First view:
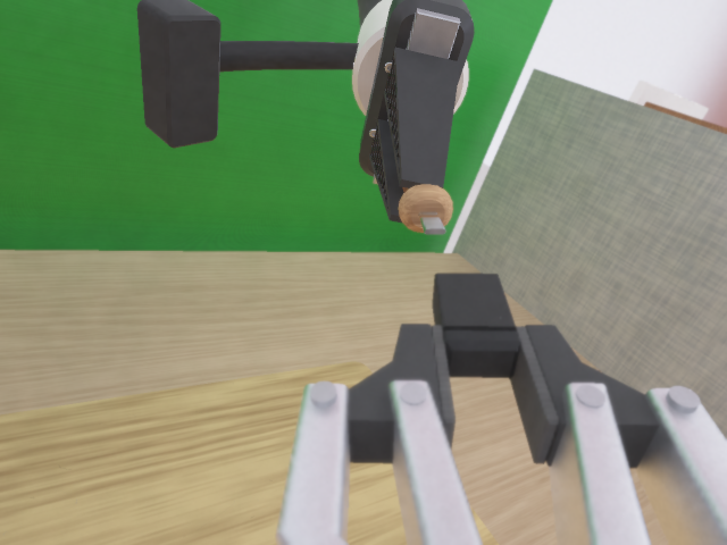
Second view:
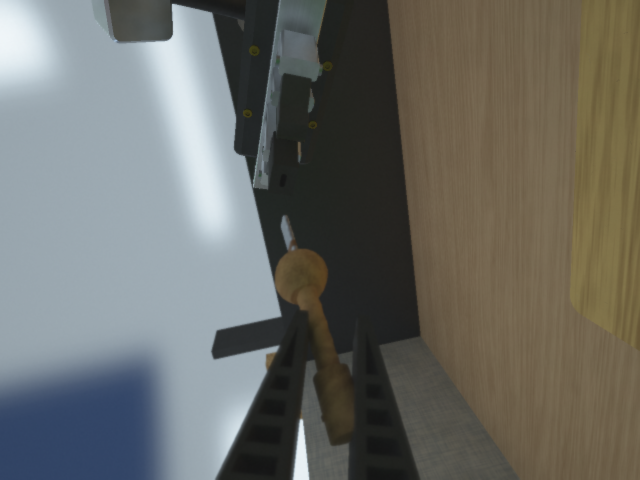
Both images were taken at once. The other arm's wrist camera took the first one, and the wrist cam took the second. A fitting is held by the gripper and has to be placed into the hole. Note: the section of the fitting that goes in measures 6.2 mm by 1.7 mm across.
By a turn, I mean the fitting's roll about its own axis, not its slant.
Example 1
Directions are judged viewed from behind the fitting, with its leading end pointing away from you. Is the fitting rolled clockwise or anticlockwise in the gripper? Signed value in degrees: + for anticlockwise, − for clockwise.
-12.6
